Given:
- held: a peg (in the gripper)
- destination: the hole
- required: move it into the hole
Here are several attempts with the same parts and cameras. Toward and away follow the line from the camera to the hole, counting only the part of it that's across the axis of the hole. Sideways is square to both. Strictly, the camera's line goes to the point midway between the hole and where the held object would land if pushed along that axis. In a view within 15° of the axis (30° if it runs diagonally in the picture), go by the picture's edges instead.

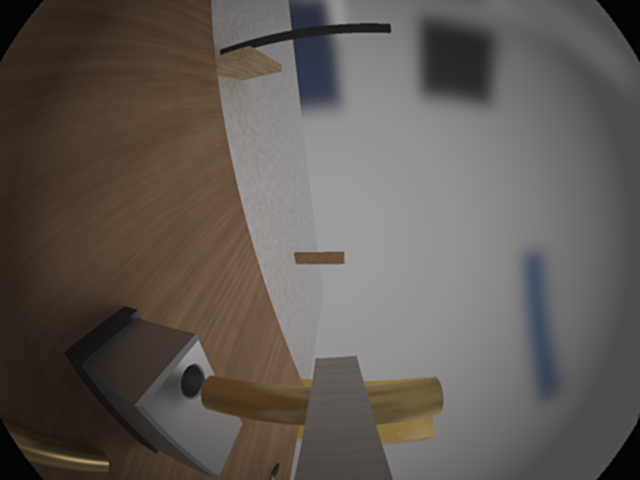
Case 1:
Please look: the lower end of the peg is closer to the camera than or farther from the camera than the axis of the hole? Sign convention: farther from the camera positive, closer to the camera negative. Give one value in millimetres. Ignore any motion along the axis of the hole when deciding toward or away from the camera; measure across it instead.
-1.1

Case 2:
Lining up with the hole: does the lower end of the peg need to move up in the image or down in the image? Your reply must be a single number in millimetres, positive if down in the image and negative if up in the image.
-1.9
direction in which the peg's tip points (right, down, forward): [-0.99, 0.06, 0.10]

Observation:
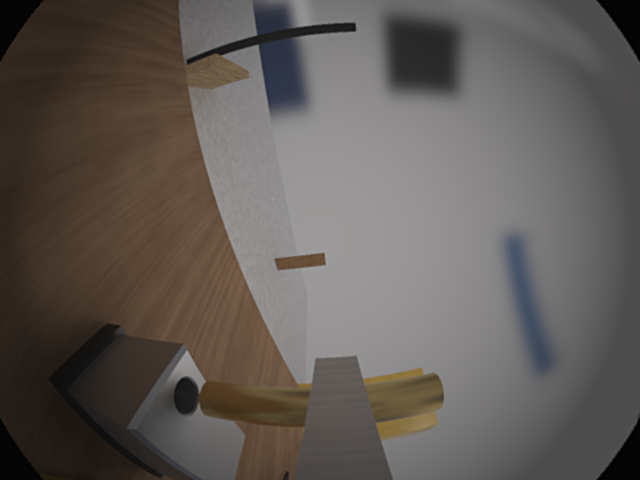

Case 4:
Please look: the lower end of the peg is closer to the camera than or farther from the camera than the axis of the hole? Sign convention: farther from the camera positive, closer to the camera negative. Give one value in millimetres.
3.2

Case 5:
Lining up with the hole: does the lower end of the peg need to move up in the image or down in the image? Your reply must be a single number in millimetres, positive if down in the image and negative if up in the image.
0.8
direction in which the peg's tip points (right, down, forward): [-1.00, 0.07, 0.03]

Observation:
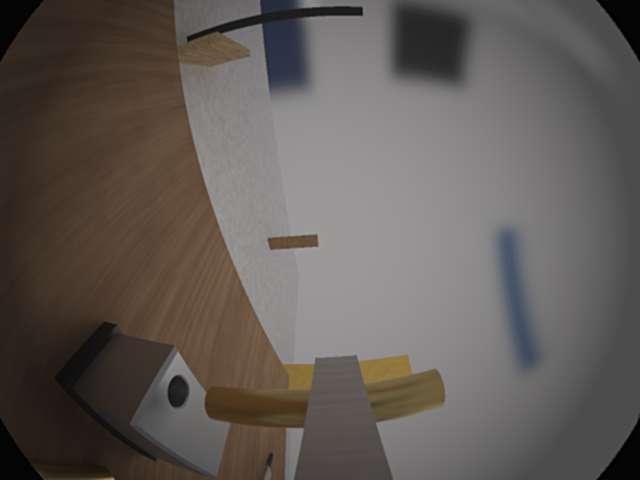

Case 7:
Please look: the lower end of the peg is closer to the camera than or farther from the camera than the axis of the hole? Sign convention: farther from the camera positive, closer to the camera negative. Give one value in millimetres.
-1.2

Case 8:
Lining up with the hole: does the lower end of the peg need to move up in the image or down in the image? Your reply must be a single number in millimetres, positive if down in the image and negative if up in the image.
-1.1
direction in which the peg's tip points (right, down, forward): [-0.98, 0.16, 0.09]

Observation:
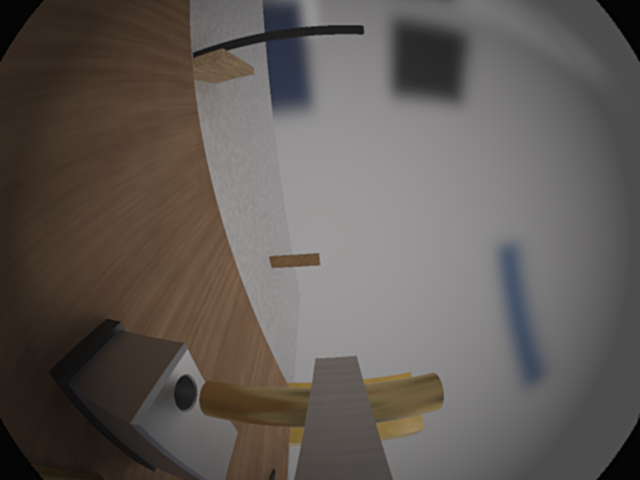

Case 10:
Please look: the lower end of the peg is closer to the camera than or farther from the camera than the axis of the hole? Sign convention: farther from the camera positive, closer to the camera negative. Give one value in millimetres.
0.0

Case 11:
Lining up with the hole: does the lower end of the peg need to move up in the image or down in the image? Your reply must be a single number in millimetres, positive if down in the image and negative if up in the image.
0.0
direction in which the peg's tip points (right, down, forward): [-1.00, 0.07, 0.03]

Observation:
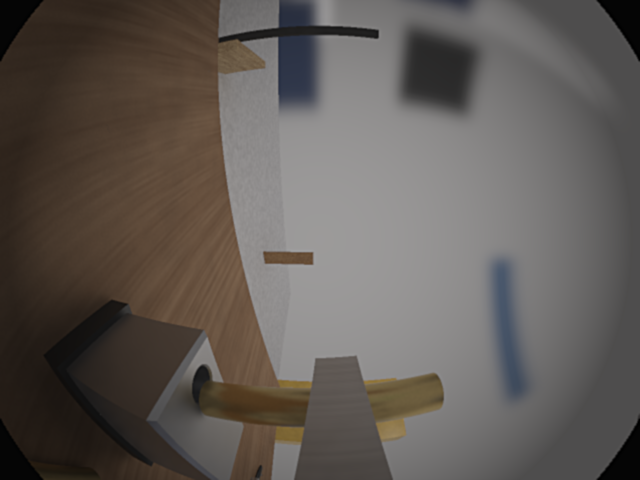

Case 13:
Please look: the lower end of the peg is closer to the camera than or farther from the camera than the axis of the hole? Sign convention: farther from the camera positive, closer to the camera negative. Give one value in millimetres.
4.7

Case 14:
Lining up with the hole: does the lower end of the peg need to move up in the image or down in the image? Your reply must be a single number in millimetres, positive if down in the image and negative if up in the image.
-4.2
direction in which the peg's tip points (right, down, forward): [-1.00, 0.07, 0.03]
